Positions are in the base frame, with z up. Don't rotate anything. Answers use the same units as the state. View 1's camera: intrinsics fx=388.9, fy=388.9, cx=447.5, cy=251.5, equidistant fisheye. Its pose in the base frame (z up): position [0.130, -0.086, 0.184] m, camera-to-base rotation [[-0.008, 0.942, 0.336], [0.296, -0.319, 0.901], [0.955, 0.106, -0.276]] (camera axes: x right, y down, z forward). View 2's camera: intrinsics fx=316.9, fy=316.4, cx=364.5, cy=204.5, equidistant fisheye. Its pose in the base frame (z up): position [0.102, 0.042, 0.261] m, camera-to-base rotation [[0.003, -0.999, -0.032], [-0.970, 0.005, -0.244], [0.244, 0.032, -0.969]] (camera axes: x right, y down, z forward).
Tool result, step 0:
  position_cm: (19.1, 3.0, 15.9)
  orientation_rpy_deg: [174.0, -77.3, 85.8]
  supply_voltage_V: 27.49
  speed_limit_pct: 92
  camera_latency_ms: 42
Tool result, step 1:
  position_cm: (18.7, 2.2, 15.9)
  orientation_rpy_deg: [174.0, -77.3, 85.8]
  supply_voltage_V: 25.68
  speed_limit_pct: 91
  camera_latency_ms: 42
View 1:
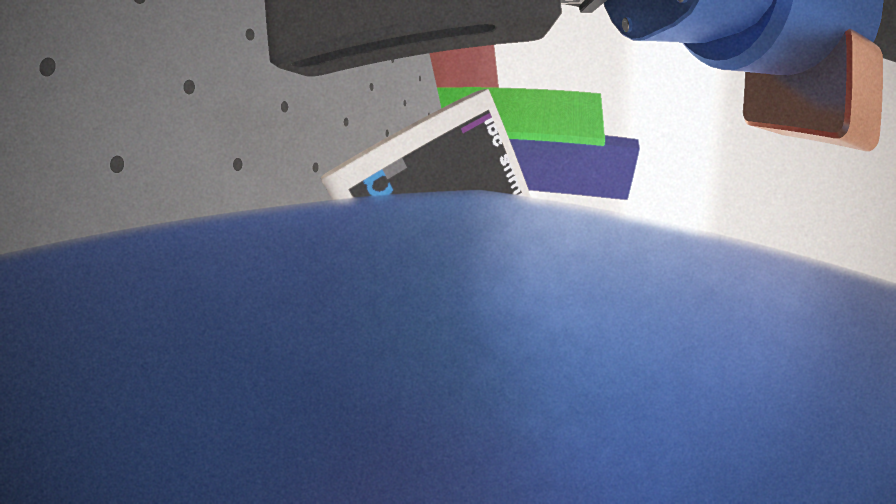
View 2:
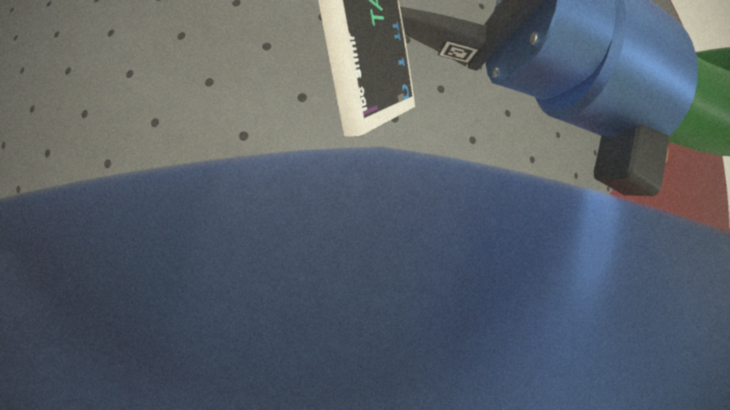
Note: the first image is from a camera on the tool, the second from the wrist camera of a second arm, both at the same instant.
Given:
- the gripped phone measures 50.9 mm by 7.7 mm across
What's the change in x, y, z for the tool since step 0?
(-0.4, -0.8, 0.0)
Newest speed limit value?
91%
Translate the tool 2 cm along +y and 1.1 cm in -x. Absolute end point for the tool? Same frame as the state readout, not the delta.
(17.6, 4.2, 15.9)
